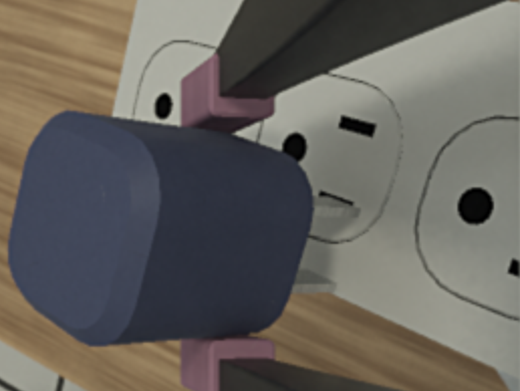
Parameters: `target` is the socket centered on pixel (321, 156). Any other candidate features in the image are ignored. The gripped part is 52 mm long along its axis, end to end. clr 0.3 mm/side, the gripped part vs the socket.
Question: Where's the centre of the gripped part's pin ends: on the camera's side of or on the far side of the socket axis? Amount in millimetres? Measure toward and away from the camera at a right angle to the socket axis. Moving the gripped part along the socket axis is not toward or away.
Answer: far side, 0.6 mm
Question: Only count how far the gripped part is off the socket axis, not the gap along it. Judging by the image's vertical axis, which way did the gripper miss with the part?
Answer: Down
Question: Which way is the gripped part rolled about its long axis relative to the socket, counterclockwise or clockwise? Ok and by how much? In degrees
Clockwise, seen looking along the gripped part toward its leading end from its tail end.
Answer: clockwise, 1.4°
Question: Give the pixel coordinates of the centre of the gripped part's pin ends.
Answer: (309, 234)
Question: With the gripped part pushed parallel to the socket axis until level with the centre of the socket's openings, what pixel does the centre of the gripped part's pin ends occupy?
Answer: (310, 234)
